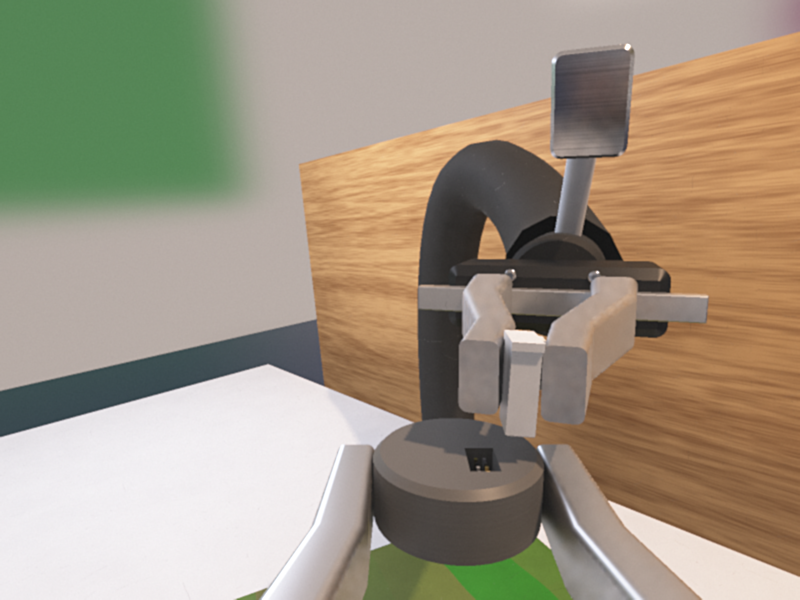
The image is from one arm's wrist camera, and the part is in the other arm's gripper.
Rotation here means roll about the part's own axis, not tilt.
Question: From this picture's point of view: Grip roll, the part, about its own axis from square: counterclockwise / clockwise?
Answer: Counterclockwise
